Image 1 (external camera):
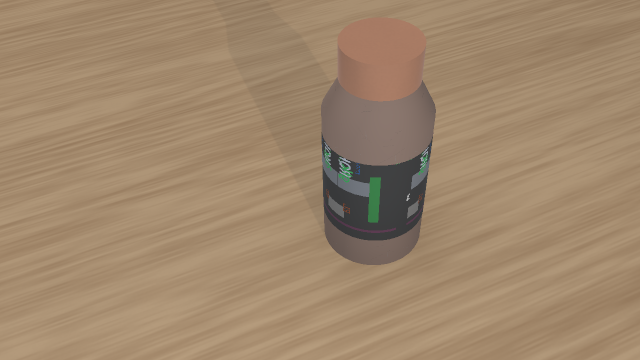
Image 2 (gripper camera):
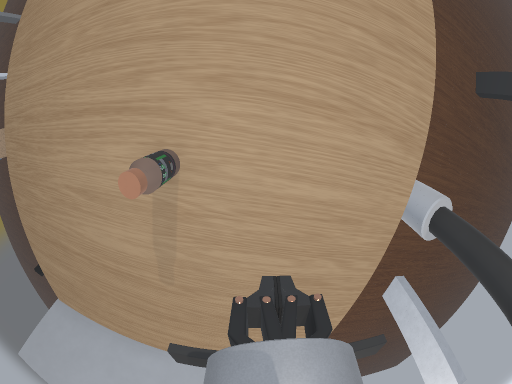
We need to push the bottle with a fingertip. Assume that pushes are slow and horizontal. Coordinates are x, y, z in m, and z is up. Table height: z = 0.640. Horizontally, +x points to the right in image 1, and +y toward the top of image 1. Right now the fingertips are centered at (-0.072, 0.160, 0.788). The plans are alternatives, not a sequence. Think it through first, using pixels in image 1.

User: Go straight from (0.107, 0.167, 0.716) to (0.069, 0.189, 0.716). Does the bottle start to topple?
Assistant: Center of mass: (375, 155)
Path: (511, 116) to (379, 75)
The push is 0.076 m up, and the edge of the base is 0.020 m past the center of mass.
Tipping takes table friction over about 0.3, and most tables have more.
Answer: Yes.

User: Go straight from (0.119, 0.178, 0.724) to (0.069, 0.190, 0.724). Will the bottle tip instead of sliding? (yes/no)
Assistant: Center of mass: (375, 155)
Path: (548, 72) to (382, 53)
The push is 0.084 m up, and the edge of the base is 0.020 m past the center of mass.
Tipping takes table friction over about 0.2, and most tables have more.
Answer: yes
